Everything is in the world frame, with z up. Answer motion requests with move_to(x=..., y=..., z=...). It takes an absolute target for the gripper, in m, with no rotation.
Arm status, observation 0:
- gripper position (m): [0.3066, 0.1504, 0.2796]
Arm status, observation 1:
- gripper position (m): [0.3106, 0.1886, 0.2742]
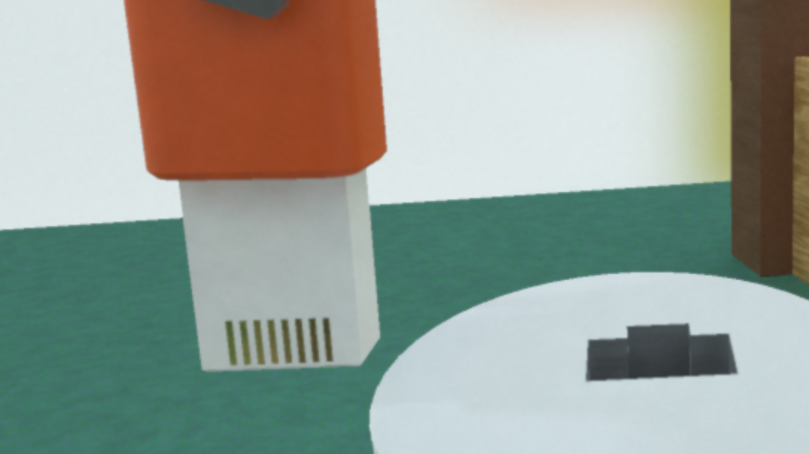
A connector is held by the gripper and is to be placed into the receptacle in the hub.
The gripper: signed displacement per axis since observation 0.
[0.0040, 0.0382, -0.0054]
